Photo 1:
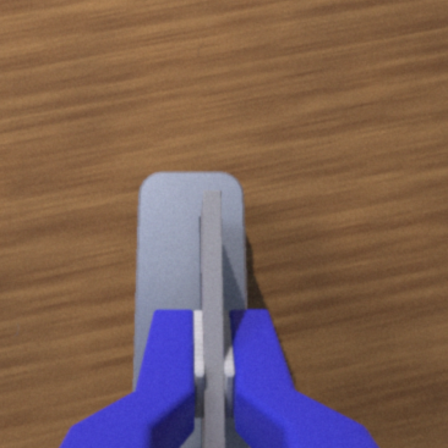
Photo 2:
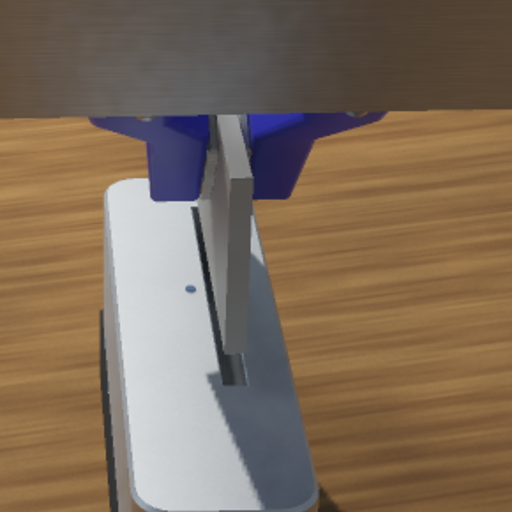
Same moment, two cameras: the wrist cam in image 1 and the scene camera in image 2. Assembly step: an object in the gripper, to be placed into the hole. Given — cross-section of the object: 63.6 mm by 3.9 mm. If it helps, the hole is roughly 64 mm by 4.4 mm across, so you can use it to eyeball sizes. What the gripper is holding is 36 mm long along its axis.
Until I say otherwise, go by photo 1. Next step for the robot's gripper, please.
It's lined up and straight, so slide it straight in.
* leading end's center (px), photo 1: (208, 335)
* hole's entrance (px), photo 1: (208, 333)
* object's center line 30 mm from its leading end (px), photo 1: (213, 343)
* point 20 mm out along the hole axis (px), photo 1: (211, 338)
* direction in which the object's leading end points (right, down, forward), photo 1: [0.00, 0.29, 0.96]
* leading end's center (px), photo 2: (217, 260)
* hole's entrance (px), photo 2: (217, 289)
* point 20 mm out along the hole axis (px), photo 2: (220, 199)
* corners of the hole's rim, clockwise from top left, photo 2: (192, 207), (212, 207), (247, 384), (223, 384)
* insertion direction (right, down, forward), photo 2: [0.02, 0.90, 0.44]
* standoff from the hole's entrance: 6.4 mm
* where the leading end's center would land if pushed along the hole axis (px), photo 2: (216, 289)
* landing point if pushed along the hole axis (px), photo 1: (208, 333)
